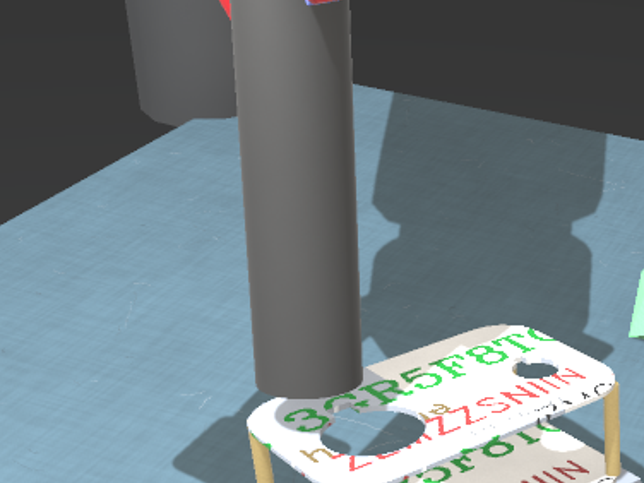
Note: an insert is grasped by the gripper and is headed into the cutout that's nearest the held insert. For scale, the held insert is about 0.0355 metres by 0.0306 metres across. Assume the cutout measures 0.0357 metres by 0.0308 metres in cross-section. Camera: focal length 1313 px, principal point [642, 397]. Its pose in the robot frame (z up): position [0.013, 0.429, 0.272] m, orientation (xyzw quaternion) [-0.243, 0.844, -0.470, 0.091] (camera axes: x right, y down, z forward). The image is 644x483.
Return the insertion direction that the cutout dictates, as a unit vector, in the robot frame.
[-0.12, 0.04, -0.99]
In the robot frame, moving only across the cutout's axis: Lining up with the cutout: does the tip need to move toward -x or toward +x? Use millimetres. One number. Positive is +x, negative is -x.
-19.5
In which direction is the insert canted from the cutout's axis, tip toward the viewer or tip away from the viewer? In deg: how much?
5.5° toward
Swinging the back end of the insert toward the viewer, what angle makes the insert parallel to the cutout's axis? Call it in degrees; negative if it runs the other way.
5.5
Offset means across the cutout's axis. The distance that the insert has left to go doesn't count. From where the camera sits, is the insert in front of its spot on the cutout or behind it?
behind
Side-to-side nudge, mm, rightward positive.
16.1 mm
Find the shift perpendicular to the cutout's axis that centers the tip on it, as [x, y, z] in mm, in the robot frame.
[-19.5, -3.0, 2.2]
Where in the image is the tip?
[309, 380]
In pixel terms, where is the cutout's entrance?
[373, 429]
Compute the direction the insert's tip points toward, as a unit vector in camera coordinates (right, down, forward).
[-0.04, 0.93, 0.36]
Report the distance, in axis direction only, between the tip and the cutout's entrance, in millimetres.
12.7
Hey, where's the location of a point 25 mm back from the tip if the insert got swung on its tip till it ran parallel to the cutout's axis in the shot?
[298, 301]
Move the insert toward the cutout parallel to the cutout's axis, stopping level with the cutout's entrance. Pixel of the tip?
[315, 418]
